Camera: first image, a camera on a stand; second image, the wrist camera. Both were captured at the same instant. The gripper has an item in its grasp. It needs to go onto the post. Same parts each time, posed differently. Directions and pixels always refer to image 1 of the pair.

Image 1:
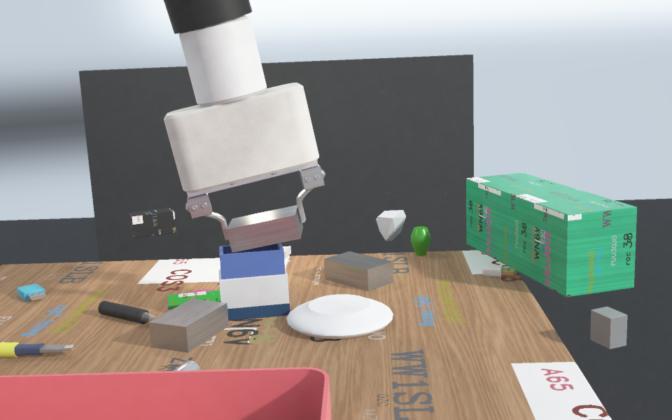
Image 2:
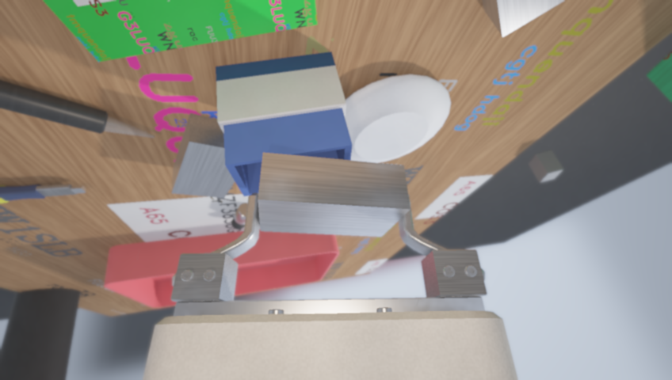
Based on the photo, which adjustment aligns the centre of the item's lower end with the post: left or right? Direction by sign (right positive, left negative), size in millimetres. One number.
-15.2
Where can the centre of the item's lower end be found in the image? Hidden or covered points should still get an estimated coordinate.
[268, 239]
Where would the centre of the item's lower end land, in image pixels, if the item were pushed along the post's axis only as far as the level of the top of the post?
[268, 246]

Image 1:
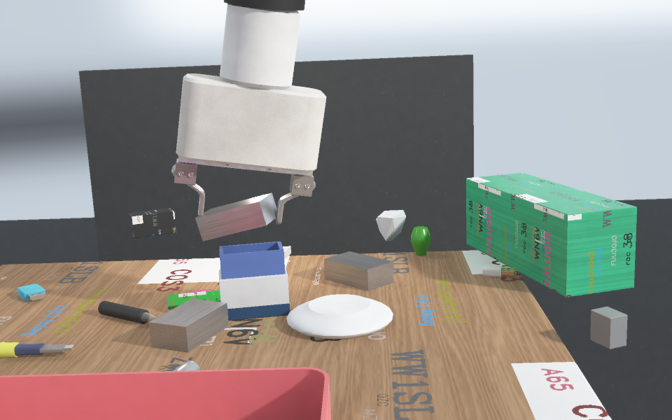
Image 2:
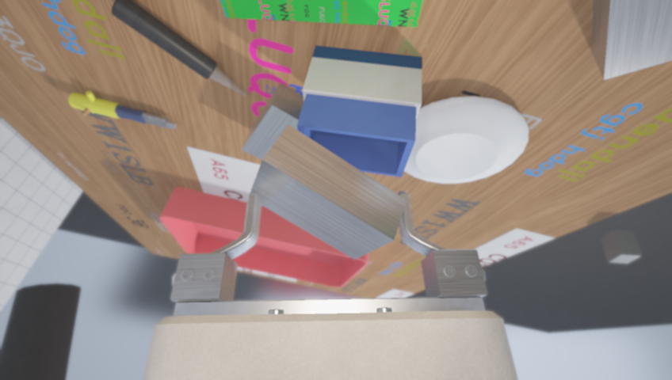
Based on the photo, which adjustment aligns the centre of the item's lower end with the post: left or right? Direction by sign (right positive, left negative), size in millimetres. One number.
6.9
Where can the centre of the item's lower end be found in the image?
[241, 228]
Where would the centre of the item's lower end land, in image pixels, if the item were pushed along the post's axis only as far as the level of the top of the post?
[242, 248]

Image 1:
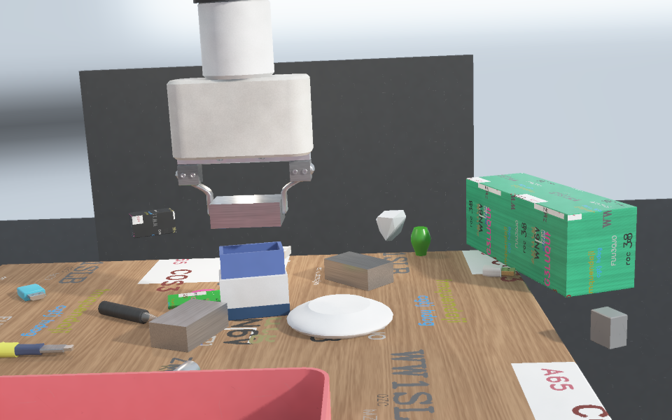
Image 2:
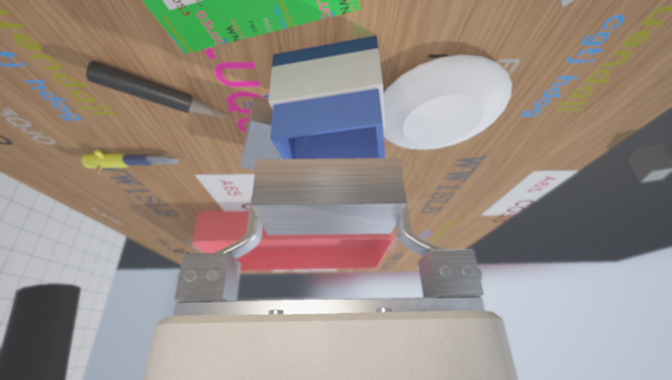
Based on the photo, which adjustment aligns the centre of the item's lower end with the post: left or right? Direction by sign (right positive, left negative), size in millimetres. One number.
0.4
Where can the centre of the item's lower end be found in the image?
[248, 223]
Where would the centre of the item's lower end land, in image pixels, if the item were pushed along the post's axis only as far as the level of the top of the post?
[250, 246]
